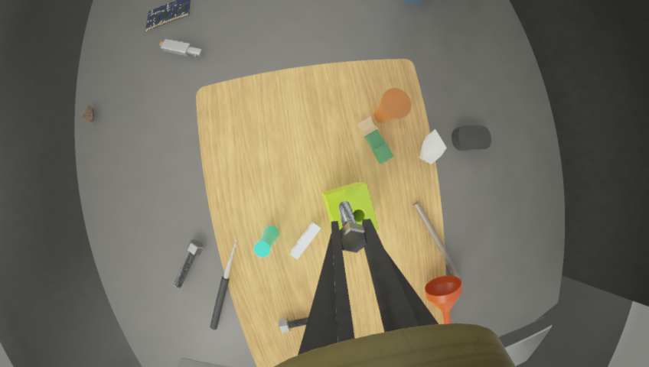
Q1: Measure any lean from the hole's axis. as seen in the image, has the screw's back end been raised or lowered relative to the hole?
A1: it's been lowered.
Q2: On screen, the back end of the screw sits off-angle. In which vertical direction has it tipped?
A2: Down
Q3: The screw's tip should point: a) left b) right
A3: a
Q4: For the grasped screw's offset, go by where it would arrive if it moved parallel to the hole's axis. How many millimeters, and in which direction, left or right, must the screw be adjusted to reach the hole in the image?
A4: 15.5 mm, right
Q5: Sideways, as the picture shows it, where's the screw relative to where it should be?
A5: Too far left
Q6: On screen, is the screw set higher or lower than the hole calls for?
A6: higher
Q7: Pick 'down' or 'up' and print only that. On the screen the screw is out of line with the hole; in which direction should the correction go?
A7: down
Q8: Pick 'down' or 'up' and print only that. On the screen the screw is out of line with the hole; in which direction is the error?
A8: up
